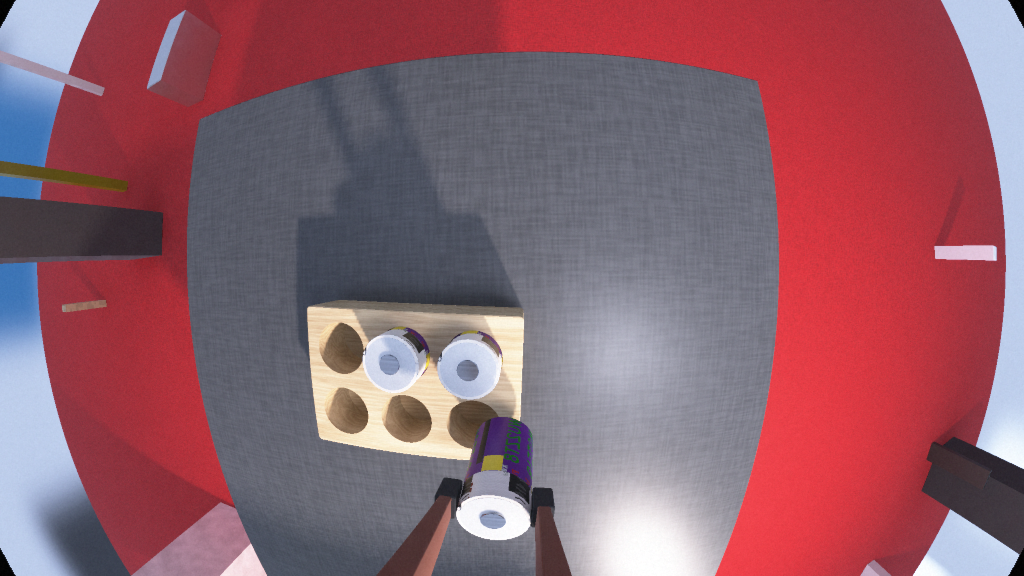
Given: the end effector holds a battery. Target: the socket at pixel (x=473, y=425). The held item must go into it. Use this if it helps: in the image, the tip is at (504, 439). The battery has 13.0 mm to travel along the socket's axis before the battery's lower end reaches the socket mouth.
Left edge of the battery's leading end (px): (476, 433)
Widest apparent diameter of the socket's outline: 55 px
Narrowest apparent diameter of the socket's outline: 47 px
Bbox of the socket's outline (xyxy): [446, 400, 500, 449]
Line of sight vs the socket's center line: 27°
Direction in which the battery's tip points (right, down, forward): [0.06, -0.23, 0.97]
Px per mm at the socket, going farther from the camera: 1.4
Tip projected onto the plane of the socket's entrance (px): (505, 429)
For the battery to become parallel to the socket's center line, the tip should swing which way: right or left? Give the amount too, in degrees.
0°
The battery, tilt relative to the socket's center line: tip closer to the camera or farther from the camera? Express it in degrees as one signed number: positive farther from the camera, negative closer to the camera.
-10
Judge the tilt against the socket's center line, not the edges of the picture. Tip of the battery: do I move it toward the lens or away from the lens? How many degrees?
Away from the lens, 10°
